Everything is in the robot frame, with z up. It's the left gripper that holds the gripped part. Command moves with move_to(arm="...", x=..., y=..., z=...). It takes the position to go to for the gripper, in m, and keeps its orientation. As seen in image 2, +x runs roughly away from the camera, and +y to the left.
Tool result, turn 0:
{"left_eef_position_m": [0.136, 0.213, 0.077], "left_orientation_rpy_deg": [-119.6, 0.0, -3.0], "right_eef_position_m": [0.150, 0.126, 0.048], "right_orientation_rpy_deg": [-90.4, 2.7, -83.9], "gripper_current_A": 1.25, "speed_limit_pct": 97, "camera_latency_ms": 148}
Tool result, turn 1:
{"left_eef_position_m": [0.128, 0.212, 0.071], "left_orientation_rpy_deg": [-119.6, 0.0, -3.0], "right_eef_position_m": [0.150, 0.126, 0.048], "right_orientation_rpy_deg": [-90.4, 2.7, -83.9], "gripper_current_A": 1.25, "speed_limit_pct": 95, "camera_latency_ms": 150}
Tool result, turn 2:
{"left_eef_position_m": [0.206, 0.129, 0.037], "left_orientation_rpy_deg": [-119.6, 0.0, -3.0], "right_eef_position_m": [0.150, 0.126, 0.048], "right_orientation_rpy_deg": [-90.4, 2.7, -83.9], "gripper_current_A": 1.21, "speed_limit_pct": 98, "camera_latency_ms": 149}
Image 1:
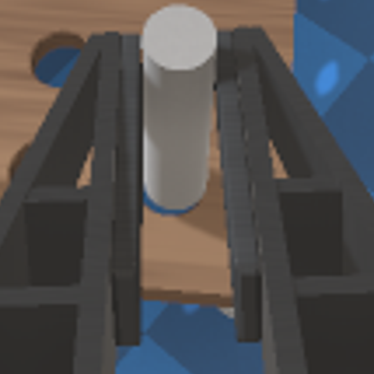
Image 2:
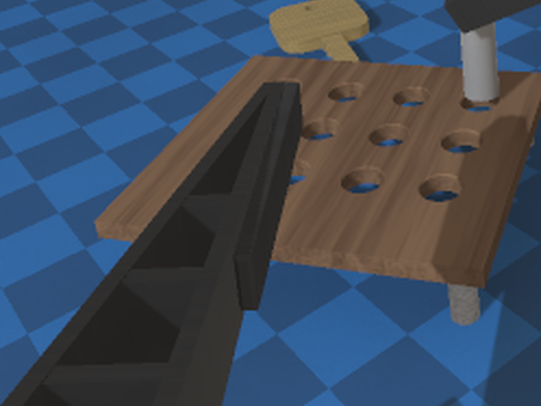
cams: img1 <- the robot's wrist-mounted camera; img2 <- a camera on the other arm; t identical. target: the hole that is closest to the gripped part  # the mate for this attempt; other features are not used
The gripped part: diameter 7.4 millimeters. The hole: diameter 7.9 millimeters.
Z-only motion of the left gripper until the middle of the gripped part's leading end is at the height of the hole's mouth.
move_to(arm="left", x=0.206, y=0.129, z=0.035)
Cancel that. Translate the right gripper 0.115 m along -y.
move_to(arm="right", x=0.150, y=0.011, z=0.048)
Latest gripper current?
1.21 A
